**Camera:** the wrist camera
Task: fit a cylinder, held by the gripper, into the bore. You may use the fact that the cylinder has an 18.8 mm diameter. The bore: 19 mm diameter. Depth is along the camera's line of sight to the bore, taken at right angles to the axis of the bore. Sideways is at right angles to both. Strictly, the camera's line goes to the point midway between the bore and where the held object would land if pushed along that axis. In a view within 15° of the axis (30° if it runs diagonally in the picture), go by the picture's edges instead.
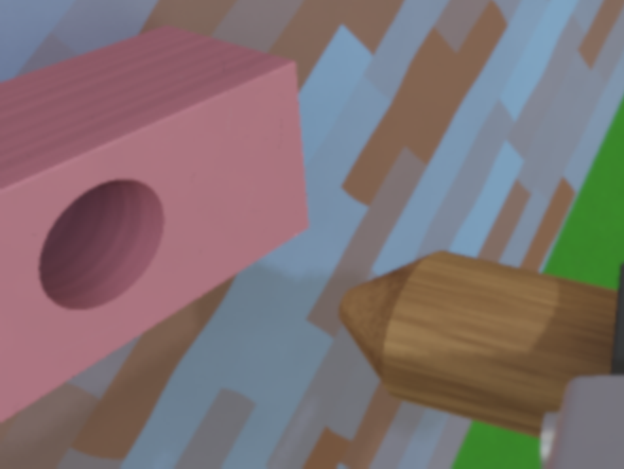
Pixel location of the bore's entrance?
(105, 243)
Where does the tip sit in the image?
(348, 304)
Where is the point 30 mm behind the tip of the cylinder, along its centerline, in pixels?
(556, 356)
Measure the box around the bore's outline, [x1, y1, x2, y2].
[38, 179, 164, 310]
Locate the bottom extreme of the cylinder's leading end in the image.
(341, 321)
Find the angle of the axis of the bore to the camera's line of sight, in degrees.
43°
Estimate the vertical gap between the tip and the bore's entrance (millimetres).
40.5 mm
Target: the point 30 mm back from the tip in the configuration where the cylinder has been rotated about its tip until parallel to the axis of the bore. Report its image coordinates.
(537, 379)
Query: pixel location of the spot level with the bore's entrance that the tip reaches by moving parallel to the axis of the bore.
(139, 221)
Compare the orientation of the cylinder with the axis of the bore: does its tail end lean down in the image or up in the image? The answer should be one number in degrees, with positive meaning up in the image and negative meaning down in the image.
6
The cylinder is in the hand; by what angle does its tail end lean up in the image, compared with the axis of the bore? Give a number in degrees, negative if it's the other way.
6
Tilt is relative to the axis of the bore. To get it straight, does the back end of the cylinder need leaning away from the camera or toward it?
Toward the camera
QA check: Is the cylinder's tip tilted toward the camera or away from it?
The tip is tilted 6° toward the camera.
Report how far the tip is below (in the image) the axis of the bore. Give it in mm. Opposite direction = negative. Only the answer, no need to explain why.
-4.4
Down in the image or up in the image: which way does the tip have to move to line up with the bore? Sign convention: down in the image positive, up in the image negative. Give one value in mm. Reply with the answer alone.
4.4
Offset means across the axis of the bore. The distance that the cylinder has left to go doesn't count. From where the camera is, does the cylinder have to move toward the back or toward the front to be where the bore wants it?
front
